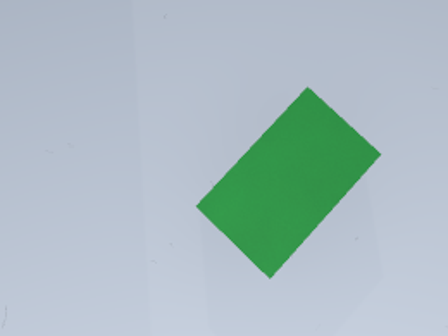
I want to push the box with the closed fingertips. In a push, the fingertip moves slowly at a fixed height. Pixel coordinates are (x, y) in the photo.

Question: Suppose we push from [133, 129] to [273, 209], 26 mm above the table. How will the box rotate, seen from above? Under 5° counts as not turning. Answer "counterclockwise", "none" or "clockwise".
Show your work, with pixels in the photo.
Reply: In the photo, it goes mostly right.
The center of mass is at [285, 180].
The push's line passes below the center of mass.
Pushing right, below the center of mass, turns it counterclockwise.
Answer: counterclockwise
